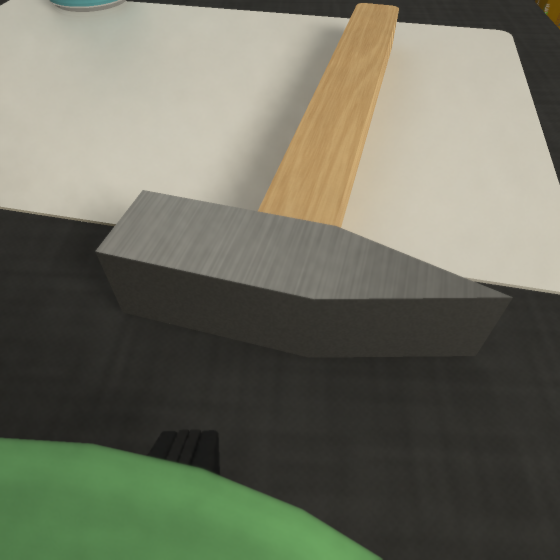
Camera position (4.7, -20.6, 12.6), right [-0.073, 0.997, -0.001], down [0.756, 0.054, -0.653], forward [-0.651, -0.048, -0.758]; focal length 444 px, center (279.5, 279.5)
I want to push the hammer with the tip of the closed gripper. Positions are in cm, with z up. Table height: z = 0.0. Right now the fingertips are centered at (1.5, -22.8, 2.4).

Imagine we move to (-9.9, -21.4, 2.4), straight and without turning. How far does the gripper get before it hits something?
About 4.3 cm
